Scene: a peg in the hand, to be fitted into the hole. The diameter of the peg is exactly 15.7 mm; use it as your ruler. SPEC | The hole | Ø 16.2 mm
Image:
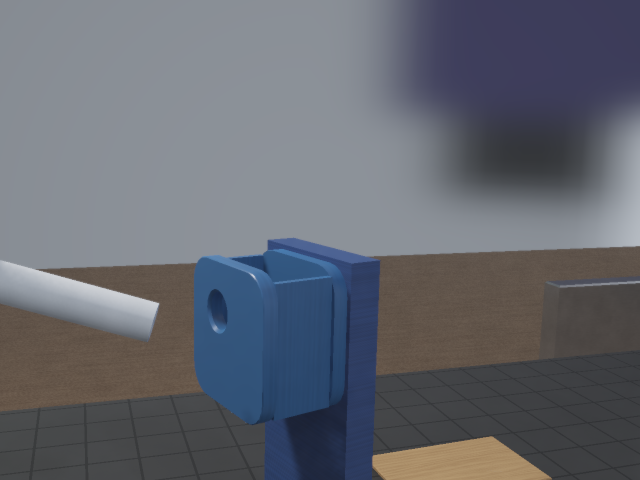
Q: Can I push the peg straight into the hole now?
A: No. Swing the peg's rear end 24° down in the image and 24° towards the camera, pivoting on its tip. Shift the peg 0.9 mm up in the image and 3.7 mm away from the camera. Then guide it straight in.
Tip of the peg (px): (153, 322)
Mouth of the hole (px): (217, 311)
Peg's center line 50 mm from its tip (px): (24, 288)
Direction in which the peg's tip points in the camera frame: [0.95, 0.28, 0.14]
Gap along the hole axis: 29.6 mm
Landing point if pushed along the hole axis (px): (221, 313)
